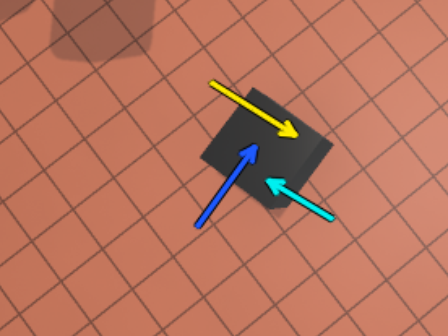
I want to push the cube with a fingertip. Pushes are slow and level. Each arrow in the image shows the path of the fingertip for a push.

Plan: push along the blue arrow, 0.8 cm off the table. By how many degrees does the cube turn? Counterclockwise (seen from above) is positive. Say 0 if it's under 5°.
-27
